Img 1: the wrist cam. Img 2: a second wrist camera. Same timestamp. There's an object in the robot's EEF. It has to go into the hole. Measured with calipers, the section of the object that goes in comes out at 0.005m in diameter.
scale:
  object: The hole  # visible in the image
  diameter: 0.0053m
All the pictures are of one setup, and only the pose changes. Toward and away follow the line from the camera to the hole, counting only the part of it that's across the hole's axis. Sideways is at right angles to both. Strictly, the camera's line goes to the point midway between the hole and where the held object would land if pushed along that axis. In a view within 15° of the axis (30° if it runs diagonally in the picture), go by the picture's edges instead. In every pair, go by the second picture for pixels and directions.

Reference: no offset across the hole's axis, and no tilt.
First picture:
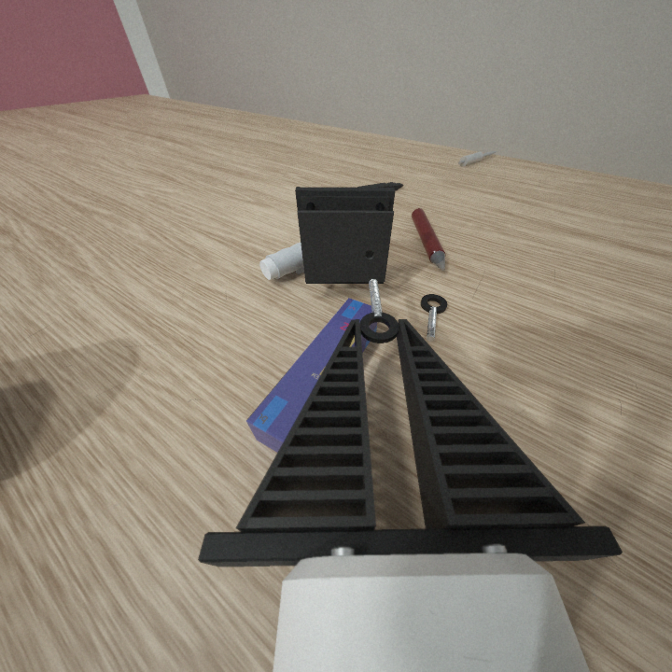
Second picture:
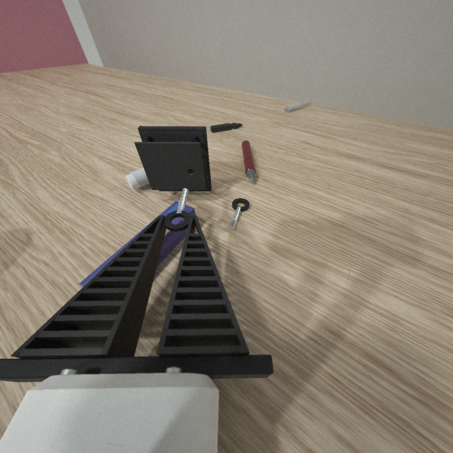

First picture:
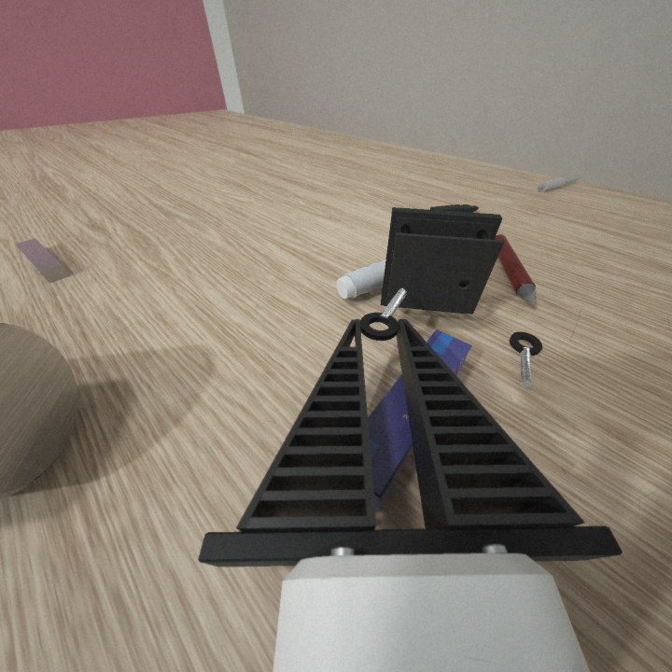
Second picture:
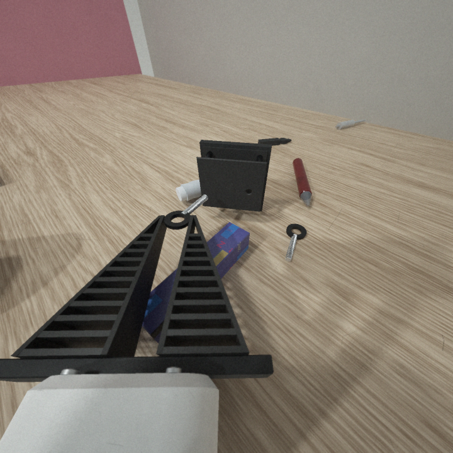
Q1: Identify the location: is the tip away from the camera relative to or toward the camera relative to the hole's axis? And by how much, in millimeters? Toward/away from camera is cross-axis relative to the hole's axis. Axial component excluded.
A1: Away, 9 mm

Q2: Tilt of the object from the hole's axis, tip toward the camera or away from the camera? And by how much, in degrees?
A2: Away, 0.3°

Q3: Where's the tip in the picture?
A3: [205, 197]

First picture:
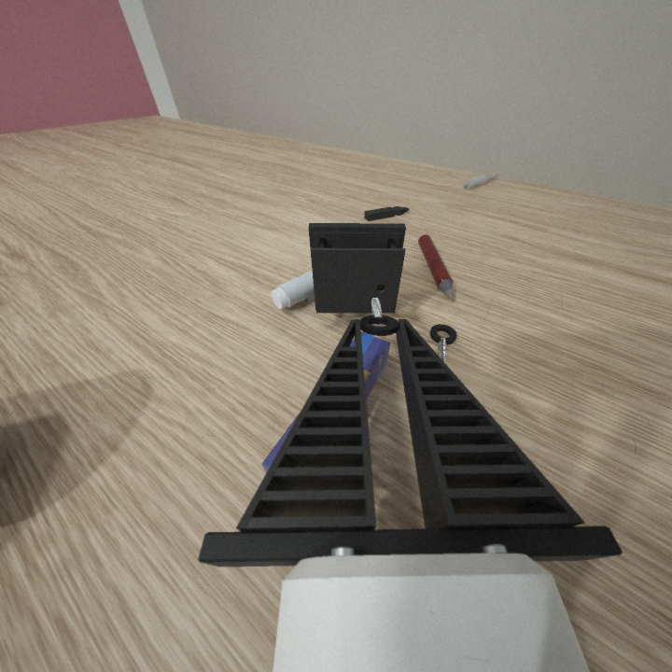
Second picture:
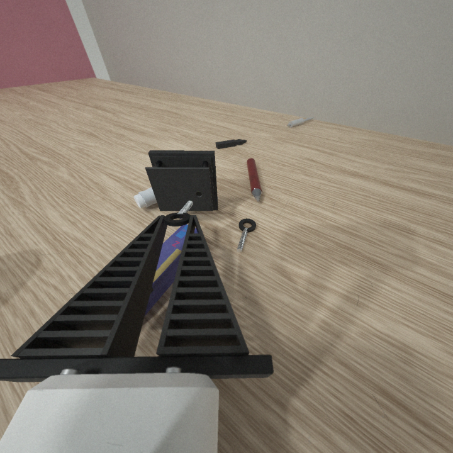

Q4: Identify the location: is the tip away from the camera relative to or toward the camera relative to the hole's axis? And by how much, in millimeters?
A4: Toward, 2 mm

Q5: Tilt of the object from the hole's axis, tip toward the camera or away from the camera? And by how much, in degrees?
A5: Away, 17.9°

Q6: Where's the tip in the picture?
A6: [190, 203]
